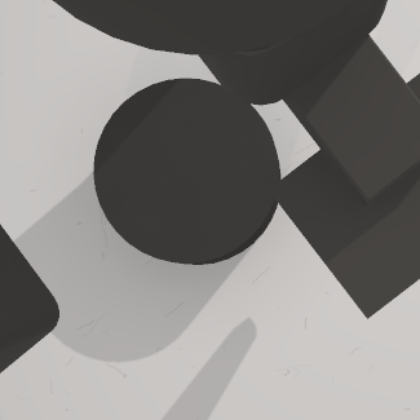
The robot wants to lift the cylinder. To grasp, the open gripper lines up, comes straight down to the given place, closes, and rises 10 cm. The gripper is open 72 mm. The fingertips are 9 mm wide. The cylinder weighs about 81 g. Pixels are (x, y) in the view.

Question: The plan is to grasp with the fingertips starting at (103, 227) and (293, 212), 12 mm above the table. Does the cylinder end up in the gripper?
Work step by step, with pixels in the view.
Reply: Way in: clear.
The fingers overlap it by 14 mm from their tips.
Width at the pads: 61 mm
Once gripped, the pads press on it about 20° from head-on.
Weight: about 81 g
Center of mass: (192, 176), 17 mm horizontally from the middle of where it's gripped
The pads can hold that.
Answer: Yes
